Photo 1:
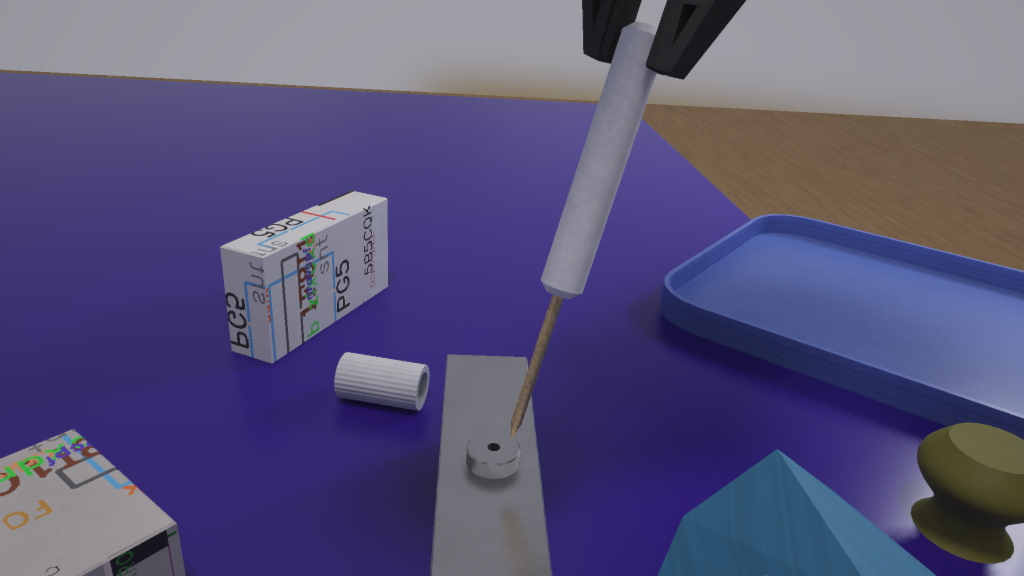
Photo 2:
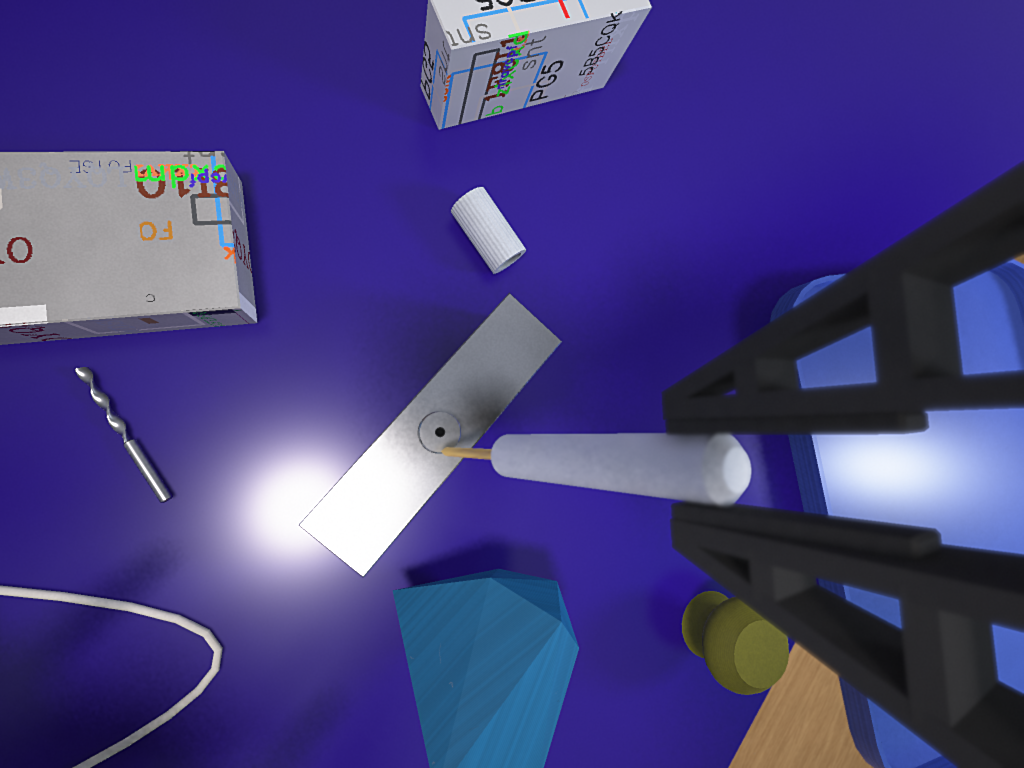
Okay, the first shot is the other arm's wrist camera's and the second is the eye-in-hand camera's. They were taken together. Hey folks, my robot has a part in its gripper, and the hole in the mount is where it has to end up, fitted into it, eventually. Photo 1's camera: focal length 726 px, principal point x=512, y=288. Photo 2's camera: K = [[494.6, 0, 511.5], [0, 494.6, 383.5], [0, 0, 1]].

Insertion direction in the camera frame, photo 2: [-0.24, 0.11, 0.96]
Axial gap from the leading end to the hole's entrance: 6.7 mm
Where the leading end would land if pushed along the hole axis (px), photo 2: x=439, y=450
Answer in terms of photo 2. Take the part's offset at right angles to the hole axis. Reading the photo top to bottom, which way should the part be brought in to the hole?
Toward the top
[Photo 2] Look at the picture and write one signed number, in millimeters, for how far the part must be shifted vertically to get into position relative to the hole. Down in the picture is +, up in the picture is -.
-6.2 mm
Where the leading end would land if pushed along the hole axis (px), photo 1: x=509, y=459
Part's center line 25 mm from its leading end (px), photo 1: x=541, y=346
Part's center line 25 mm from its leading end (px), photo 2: x=479, y=453
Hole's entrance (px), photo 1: x=493, y=447
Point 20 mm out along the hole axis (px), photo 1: x=498, y=381
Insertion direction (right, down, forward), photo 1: [-0.06, 0.91, 0.42]
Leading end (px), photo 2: x=441, y=451
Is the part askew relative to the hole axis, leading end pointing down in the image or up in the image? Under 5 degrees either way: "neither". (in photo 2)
neither
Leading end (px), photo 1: x=511, y=437
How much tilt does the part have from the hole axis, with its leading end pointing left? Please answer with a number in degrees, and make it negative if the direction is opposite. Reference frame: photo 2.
18
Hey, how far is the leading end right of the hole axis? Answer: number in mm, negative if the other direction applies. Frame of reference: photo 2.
-0.1
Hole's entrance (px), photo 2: x=440, y=432
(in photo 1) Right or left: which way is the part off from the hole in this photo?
It's off to the right.
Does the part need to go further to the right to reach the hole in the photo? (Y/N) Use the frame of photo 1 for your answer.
N
